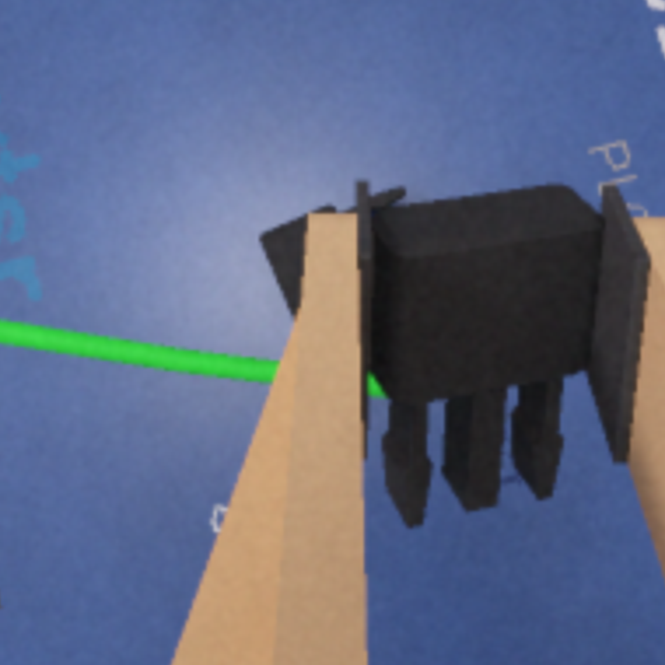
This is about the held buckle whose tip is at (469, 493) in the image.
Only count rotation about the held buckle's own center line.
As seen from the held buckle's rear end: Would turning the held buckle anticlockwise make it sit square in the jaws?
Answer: no
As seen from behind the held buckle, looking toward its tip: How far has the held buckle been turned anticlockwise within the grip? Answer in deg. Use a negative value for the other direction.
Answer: 19
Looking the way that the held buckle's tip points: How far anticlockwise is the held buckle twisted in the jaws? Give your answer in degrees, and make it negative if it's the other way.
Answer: 19
